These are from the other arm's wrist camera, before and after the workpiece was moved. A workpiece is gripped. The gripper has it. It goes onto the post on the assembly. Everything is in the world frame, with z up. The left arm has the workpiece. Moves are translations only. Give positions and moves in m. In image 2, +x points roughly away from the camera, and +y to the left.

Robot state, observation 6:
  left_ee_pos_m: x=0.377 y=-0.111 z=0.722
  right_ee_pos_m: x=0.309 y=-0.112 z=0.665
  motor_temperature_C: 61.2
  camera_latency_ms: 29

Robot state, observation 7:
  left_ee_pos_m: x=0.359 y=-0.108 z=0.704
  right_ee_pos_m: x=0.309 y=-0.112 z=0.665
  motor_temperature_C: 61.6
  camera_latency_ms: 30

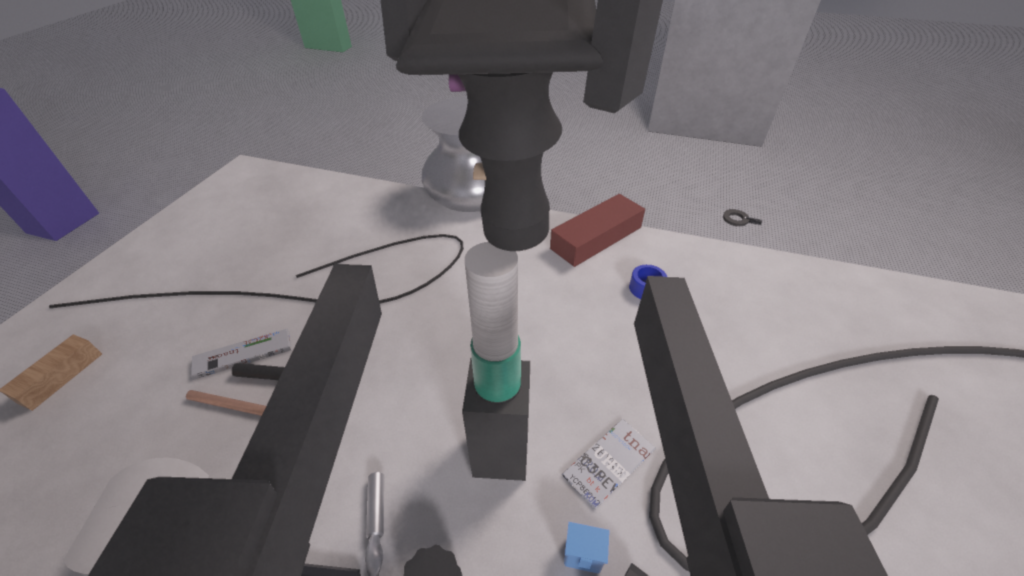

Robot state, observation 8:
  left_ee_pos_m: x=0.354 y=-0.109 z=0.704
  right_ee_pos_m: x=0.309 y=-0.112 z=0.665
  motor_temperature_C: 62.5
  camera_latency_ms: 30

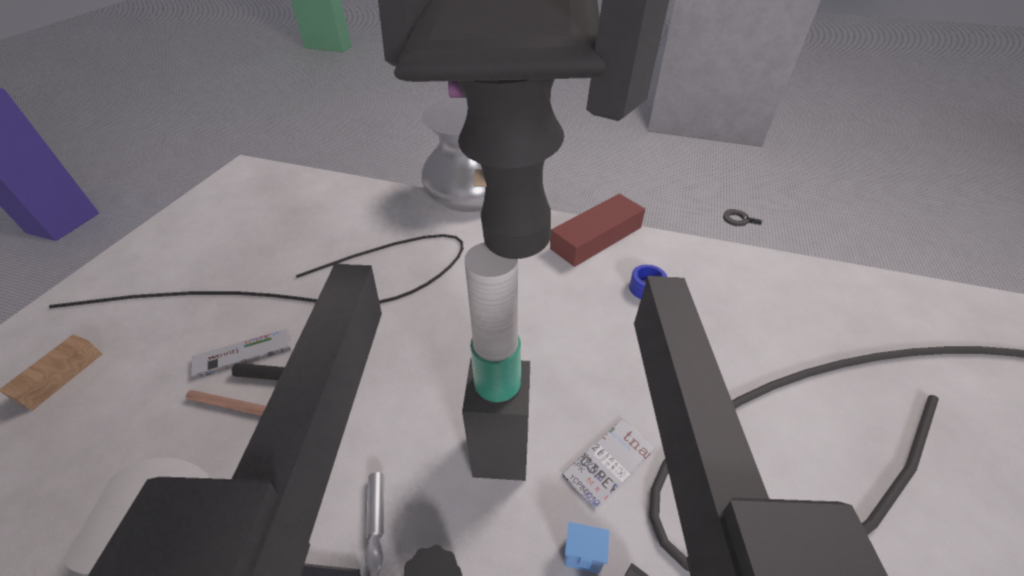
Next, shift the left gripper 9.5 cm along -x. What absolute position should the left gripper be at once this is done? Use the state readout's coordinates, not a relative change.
x=0.259 y=-0.109 z=0.704

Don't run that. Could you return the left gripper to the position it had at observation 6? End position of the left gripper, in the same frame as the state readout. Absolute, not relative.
x=0.377 y=-0.111 z=0.722

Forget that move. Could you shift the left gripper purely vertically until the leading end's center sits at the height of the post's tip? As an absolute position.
x=0.354 y=-0.109 z=0.702
